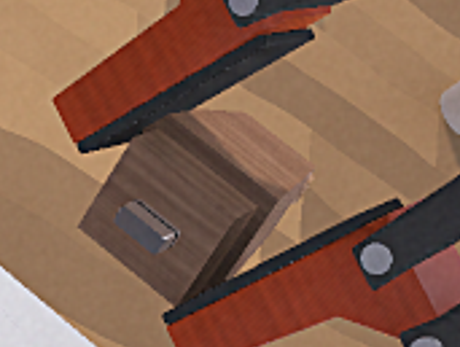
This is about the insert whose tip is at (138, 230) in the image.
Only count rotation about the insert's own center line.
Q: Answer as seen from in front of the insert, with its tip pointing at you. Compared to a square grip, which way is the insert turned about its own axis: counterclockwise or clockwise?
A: Counterclockwise

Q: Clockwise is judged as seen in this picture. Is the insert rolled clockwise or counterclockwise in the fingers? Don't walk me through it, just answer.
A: Counterclockwise

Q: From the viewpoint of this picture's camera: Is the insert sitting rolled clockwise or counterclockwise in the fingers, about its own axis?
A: Counterclockwise
